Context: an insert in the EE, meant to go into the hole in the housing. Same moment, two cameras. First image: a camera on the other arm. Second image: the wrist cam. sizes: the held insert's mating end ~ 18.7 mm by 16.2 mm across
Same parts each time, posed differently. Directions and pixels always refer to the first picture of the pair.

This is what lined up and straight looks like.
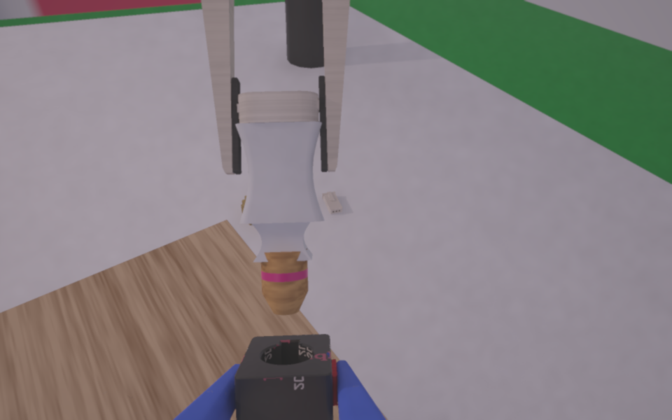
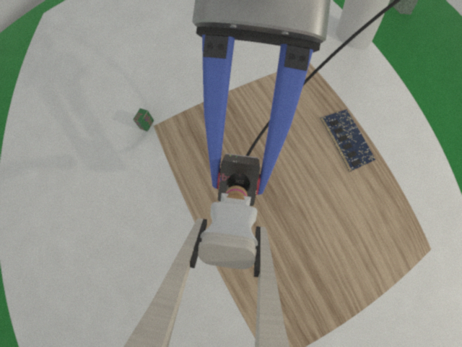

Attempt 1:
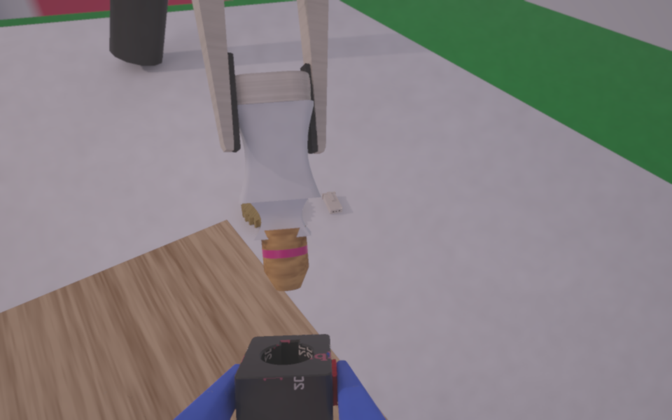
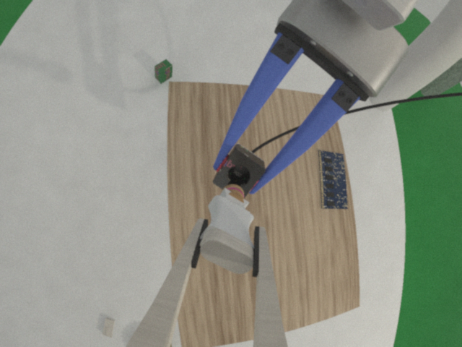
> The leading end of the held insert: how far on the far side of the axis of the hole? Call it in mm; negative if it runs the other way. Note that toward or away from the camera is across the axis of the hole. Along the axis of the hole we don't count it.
+4
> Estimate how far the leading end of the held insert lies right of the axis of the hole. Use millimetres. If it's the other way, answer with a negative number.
+1
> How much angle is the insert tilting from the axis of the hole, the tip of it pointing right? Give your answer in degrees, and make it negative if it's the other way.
+2.9
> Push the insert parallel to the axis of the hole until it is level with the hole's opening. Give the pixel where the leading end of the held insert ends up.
(290, 348)

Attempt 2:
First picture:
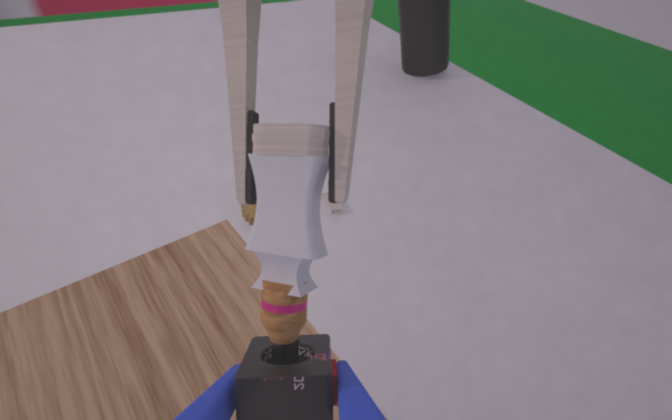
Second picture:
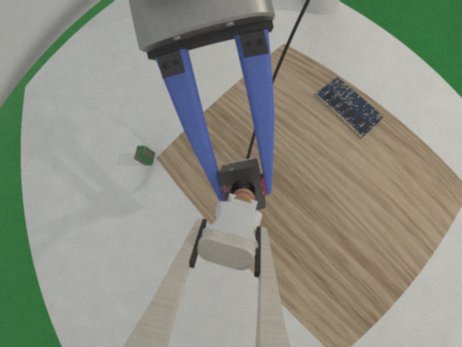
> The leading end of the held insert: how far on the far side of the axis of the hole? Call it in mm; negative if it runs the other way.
+1
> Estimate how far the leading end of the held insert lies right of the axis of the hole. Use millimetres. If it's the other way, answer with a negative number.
-1
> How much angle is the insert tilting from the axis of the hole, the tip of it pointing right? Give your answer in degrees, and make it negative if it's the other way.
-4.0
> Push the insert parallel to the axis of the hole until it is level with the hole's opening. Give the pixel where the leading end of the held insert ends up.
(283, 351)

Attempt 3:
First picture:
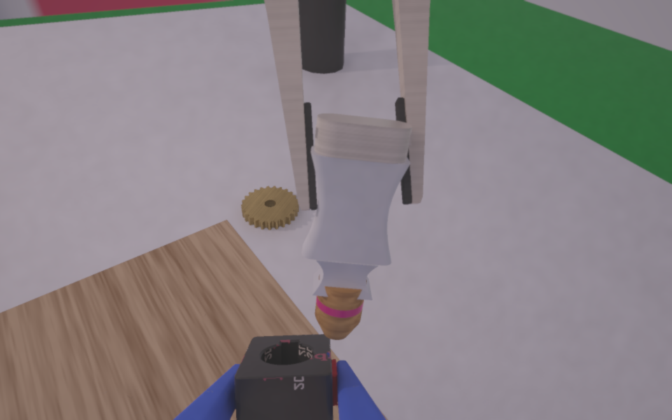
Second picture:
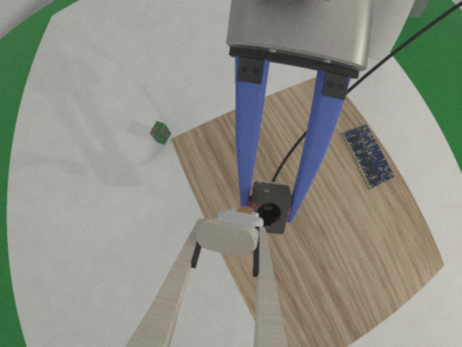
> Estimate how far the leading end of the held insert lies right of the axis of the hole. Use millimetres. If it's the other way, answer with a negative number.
+17
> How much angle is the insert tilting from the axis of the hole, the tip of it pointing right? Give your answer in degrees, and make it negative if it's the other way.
-6.5
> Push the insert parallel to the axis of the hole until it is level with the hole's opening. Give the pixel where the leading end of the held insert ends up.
(336, 350)
